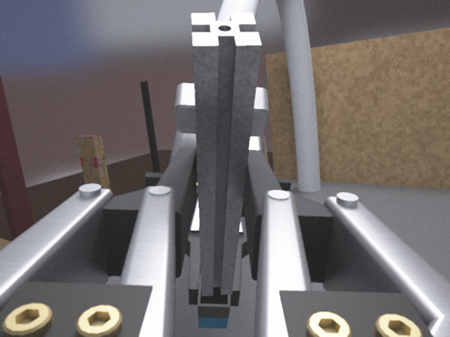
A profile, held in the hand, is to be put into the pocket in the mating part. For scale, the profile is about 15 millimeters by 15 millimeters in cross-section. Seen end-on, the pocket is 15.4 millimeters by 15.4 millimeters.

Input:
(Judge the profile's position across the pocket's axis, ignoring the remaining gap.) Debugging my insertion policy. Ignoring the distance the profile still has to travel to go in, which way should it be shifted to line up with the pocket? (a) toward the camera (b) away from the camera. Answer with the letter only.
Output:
b
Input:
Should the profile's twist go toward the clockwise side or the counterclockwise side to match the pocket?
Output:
clockwise
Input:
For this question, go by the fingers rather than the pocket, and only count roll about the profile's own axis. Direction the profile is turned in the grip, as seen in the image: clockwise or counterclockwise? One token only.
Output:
counterclockwise
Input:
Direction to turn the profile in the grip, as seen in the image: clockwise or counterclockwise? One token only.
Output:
clockwise
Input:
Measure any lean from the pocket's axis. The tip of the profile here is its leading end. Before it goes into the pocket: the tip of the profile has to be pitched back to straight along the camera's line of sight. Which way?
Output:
Away from the lens
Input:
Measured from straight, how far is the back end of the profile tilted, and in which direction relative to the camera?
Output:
3.0°, away from the camera
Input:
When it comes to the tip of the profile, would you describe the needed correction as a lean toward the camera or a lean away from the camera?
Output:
Away
